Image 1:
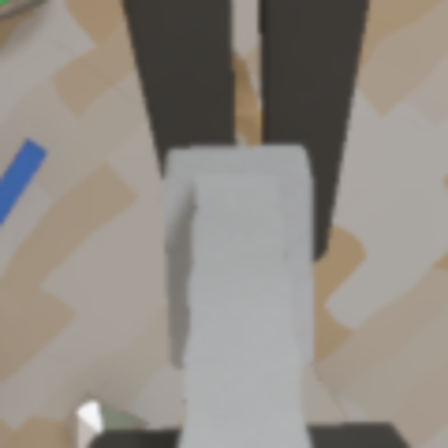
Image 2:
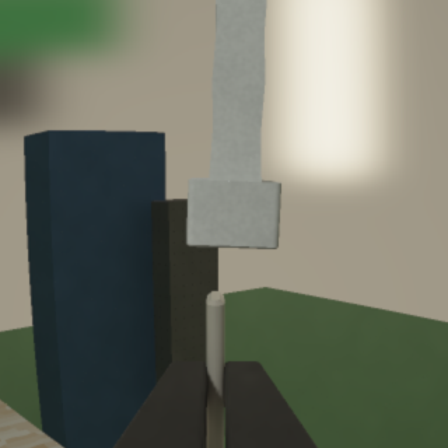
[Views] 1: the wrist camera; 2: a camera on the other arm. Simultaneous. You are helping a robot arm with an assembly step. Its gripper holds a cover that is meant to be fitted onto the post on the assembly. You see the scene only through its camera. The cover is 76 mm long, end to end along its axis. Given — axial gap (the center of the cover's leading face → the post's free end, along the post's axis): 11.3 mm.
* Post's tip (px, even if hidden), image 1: (259, 299)
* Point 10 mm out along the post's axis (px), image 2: (215, 240)
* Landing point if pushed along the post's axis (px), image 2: (230, 309)
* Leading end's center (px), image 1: (238, 240)
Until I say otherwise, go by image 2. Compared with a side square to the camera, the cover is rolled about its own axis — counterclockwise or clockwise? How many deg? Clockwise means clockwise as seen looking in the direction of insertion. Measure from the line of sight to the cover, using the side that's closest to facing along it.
2 deg counterclockwise
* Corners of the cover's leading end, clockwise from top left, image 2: (191, 233), (268, 235), (279, 250), (186, 246)
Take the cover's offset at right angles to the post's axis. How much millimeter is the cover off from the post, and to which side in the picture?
3 mm to the right
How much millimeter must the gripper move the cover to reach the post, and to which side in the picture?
3 mm to the left
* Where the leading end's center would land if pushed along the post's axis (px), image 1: (233, 210)
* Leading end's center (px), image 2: (231, 240)
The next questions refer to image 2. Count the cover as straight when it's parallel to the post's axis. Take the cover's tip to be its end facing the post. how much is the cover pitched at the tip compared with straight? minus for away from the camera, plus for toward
+2°
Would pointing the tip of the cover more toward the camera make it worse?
Yes
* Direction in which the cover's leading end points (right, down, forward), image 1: [-0.05, -0.38, 0.93]
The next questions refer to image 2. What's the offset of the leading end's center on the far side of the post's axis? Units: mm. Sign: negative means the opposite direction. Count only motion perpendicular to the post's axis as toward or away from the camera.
-10
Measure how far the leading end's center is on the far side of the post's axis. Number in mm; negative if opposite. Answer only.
-10
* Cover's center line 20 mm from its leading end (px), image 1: (240, 310)
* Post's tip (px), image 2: (215, 295)
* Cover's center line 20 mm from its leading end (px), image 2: (235, 115)
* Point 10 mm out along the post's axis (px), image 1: (265, 330)
